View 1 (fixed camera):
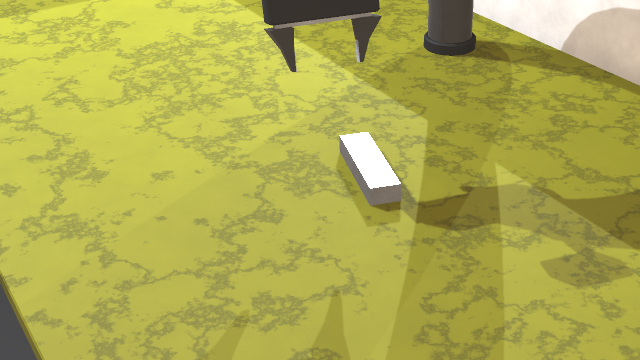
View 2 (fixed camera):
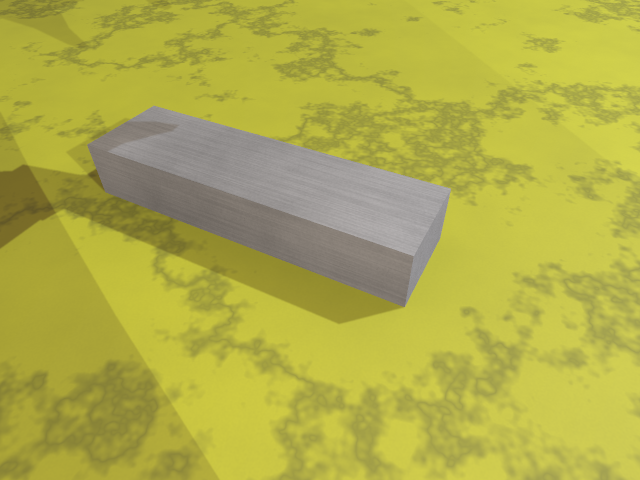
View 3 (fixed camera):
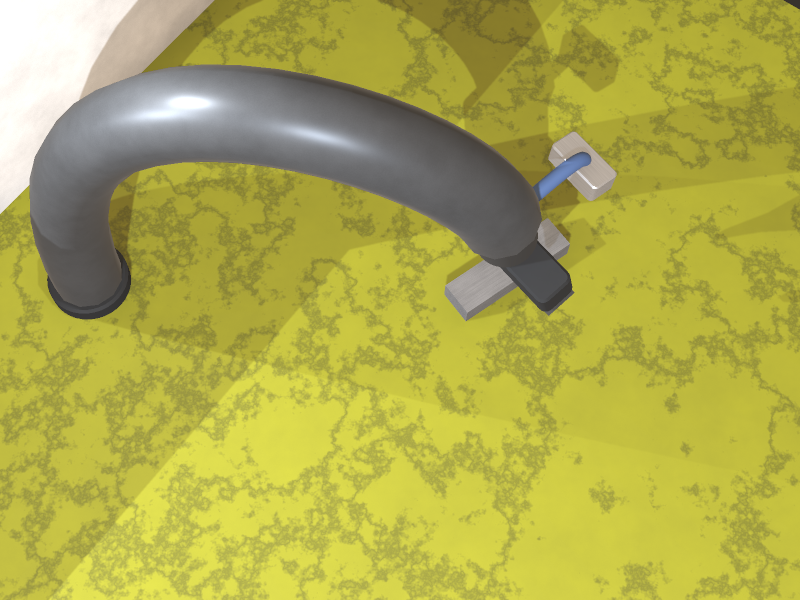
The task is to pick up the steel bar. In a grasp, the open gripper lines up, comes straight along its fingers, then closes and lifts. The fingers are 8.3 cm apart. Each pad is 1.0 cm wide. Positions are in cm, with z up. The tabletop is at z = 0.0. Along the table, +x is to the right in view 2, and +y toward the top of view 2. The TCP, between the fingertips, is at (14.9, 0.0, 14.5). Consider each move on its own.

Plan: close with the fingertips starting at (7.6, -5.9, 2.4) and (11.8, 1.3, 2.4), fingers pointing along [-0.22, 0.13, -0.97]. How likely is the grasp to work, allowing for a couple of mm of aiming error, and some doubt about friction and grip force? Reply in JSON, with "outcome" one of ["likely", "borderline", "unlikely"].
{"outcome": "borderline"}

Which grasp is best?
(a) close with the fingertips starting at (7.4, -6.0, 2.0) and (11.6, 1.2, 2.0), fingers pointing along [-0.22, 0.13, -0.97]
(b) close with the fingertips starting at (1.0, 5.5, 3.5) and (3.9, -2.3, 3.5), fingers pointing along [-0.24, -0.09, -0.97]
(a)

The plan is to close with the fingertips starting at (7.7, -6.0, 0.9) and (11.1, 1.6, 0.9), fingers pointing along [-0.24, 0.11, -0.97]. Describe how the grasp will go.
It's held firmly, and lifts cleanly.

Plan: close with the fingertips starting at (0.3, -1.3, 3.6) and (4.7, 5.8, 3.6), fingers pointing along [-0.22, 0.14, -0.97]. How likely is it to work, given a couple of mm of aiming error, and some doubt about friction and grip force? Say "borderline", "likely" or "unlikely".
unlikely
